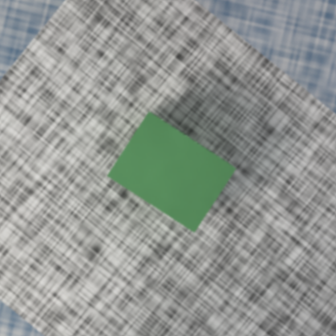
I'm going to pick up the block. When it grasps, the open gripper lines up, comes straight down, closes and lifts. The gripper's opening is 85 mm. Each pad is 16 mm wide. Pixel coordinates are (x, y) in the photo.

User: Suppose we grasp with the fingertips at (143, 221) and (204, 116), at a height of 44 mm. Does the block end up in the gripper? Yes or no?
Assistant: Yes
